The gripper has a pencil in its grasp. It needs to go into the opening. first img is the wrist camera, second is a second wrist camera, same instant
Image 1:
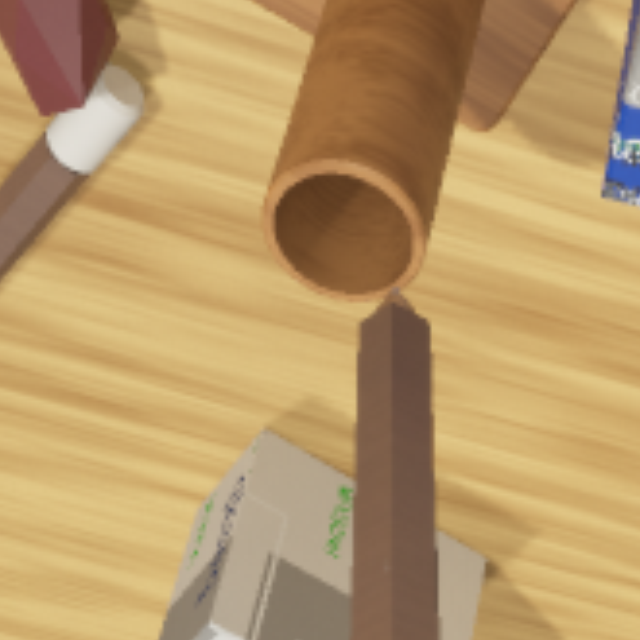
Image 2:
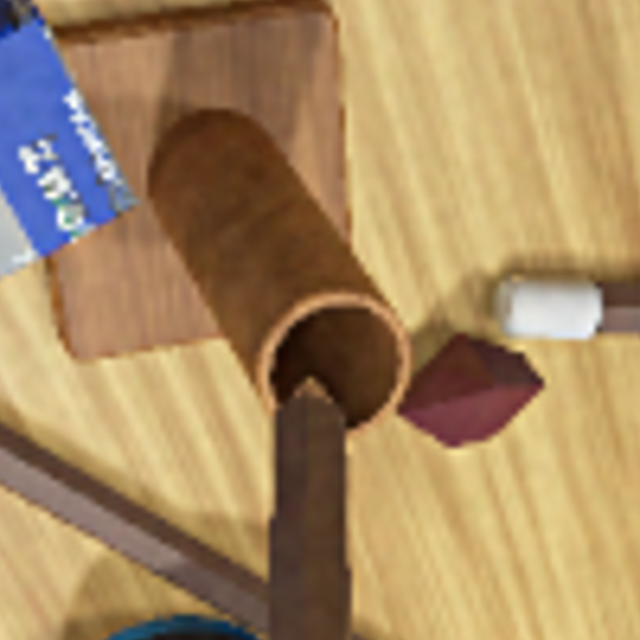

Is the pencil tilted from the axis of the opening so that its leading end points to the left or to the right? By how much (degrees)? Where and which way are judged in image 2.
Right, 16°
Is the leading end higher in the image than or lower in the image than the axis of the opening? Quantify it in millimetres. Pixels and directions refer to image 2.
Higher, 6 mm
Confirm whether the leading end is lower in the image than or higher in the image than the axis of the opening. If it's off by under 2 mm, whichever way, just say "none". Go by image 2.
Higher
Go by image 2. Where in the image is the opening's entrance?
(336, 370)
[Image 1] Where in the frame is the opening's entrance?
(343, 235)
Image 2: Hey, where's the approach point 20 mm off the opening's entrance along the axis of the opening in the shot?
(388, 451)
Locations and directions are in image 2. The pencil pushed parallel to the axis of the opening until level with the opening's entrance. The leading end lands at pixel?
(281, 332)
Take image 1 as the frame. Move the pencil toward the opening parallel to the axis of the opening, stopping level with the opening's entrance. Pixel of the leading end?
(412, 222)
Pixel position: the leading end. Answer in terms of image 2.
(310, 380)
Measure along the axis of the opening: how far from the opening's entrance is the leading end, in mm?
12 mm
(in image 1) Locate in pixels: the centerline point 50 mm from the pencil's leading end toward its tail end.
(395, 537)
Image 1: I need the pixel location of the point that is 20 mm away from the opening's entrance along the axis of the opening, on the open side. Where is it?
(312, 352)
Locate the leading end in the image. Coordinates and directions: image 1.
(395, 291)
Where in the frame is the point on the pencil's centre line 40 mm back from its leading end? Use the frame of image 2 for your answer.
(310, 567)
